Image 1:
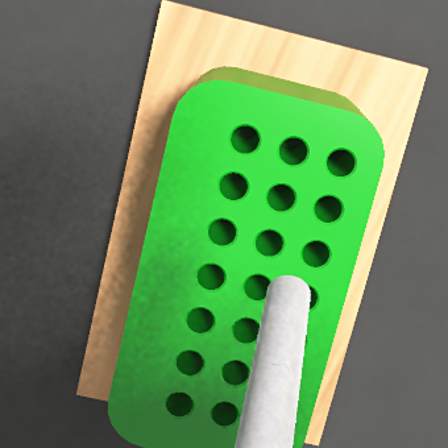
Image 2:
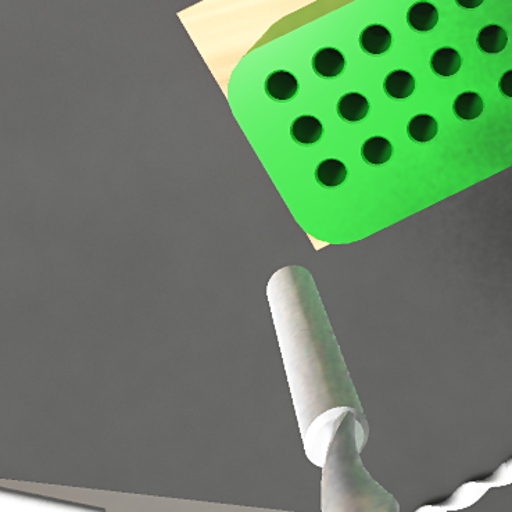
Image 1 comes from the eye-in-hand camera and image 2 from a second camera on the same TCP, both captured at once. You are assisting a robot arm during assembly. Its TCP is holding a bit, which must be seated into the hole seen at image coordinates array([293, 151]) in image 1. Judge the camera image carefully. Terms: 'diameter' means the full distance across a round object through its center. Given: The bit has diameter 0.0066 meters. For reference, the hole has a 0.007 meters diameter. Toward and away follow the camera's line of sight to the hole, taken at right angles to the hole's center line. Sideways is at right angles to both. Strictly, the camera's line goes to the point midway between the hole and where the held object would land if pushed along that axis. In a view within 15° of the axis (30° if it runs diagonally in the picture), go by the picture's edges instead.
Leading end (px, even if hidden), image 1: (289, 290)
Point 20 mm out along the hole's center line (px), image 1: (297, 169)
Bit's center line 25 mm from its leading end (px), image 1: (268, 415)
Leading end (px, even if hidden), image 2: (289, 285)
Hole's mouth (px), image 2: (307, 130)
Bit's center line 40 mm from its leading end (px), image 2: (343, 458)
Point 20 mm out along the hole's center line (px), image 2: (294, 161)
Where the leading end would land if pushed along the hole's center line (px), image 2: (339, 123)
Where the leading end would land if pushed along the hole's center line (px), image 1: (278, 178)

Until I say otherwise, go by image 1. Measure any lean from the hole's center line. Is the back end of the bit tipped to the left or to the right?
left

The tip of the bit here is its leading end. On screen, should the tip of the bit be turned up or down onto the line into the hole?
down

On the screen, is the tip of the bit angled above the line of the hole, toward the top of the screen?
Yes

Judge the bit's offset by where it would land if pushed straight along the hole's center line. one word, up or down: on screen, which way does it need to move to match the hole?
up

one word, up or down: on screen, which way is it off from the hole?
down

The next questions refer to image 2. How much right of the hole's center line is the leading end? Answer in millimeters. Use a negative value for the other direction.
6
